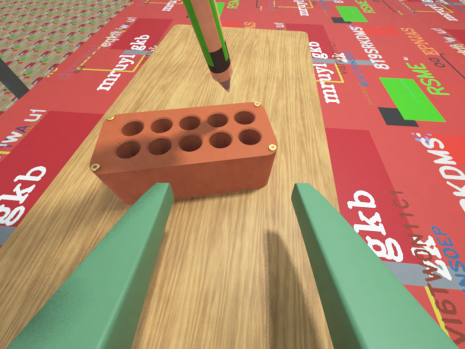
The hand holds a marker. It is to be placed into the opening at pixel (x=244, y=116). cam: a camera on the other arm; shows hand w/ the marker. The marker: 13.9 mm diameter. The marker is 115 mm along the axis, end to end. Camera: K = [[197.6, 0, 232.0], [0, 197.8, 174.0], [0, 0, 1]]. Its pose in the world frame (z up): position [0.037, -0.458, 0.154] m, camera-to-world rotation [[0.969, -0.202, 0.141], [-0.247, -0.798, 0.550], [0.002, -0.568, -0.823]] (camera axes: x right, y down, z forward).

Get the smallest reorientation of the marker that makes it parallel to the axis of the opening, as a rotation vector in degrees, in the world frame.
[-14, 16, 0]
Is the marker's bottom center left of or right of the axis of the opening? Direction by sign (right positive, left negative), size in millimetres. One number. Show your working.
Bottom at [228, 91], opening at [244, 116]
Gap along the axis ≈ 23.6 mm
Pushed straight in, it lands at [228, 117]
Its miss has a component of 15.6 px left
Scale that way ≈ 1.21 px/mm
Offset = 15.6 / 1.21 = 12.9 mm
Final answer: -12.9
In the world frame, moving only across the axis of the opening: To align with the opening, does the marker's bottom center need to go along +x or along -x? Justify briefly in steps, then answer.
Move right ≈ 12.9 mm, along [0.96, -0.27, 0.00]
Move farther from the camera ≈ 1.8 mm, along [0.27, 0.96, 0.00]
x: 12.9 × 0.96 + 1.8 × 0.27 = 12.9 mm
Final answer: +x
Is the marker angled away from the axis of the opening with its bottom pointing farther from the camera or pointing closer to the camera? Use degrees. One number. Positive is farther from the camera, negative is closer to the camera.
18
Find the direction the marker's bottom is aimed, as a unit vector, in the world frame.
[0.27, 0.25, -0.93]
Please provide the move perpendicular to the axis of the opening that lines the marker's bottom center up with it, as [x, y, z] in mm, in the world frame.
[12.9, -1.8, 0.0]
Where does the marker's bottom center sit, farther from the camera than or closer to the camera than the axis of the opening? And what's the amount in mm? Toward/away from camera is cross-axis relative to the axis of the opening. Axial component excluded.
Closer, 1.8 mm
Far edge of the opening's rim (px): [244, 110]
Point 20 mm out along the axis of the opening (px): [245, 94]
